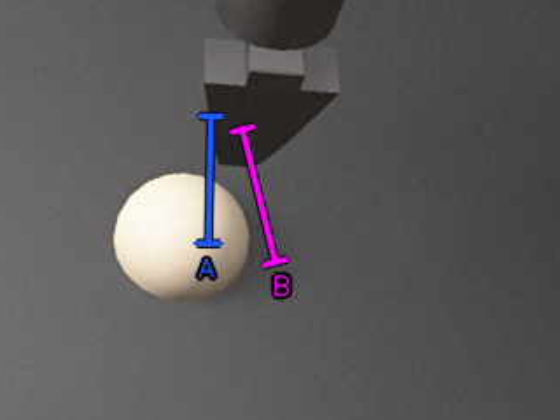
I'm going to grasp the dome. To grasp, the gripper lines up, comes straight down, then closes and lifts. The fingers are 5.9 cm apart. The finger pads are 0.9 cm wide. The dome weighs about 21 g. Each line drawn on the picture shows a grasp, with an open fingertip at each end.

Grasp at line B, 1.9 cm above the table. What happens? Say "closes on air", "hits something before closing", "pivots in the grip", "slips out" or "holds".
closes on air
